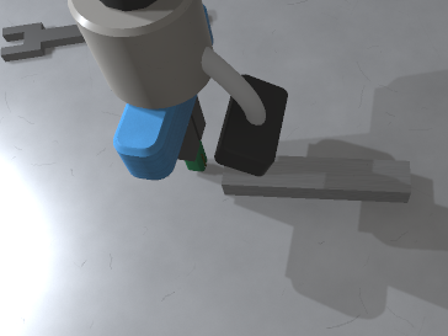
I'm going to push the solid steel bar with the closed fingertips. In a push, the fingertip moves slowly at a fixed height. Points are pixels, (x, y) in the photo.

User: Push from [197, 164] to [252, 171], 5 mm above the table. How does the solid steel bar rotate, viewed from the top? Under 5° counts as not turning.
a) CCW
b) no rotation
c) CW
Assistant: b
